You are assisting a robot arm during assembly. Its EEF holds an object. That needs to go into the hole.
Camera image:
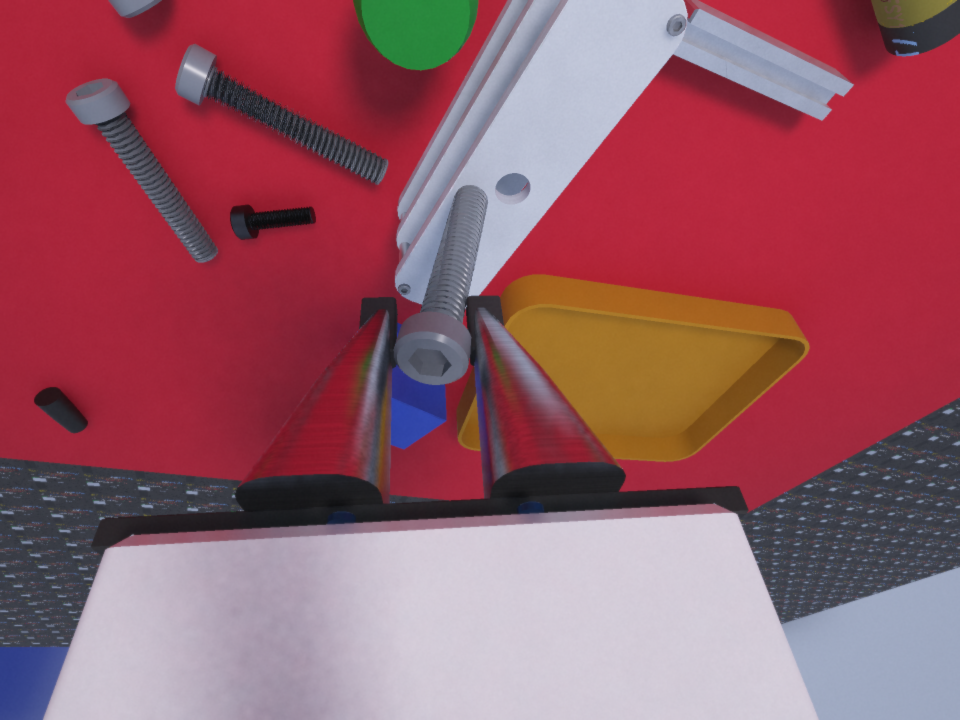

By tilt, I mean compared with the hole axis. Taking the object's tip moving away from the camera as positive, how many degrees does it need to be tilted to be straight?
-7°
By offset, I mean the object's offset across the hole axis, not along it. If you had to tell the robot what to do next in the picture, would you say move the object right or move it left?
I'd say move it right.
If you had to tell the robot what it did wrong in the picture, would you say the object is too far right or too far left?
I'd say it's too far left.
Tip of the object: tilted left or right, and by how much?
Right by 10°
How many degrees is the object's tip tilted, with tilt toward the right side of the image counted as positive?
10°
